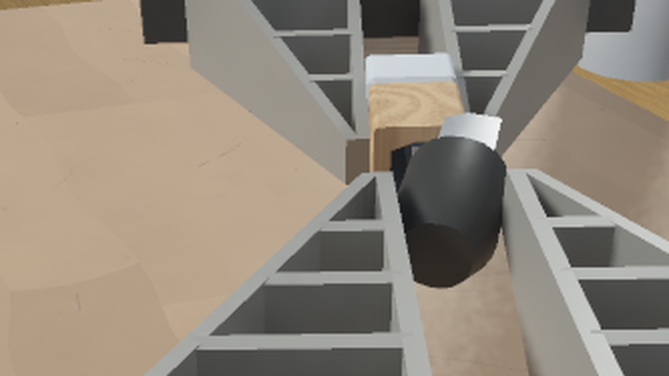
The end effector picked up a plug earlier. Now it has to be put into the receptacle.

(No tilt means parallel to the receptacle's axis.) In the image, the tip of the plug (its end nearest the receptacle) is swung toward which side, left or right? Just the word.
right
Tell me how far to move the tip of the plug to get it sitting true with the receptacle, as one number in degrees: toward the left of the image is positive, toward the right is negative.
13°
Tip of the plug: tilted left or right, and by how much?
Right by 13°
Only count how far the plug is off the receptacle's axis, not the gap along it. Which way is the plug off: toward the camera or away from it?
Toward the camera, 3.6 mm.
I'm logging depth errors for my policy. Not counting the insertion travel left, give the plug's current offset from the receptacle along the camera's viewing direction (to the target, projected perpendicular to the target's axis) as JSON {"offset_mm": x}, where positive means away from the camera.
{"offset_mm": -3.6}
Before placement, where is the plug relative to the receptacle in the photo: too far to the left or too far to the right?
It's too far to the right.
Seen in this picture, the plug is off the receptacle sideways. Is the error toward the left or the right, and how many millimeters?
Toward the right, 7.3 mm
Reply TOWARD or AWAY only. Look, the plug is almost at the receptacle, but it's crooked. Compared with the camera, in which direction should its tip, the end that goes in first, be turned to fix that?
TOWARD
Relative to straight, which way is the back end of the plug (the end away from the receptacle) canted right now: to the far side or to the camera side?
Camera side
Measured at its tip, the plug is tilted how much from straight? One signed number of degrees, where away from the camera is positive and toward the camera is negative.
+6°
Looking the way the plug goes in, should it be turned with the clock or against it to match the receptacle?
Against it
